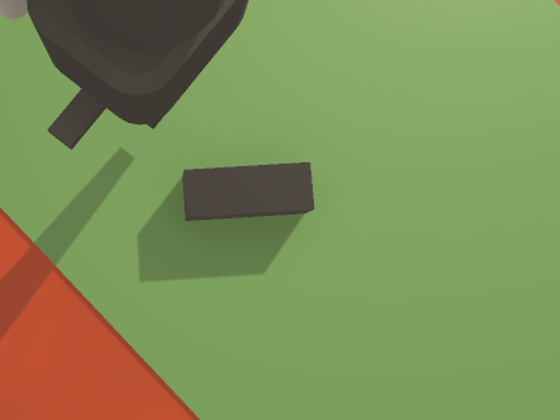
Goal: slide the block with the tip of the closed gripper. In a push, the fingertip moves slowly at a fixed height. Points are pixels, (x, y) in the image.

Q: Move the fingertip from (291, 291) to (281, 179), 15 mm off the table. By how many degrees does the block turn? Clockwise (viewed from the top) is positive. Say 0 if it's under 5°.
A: -35
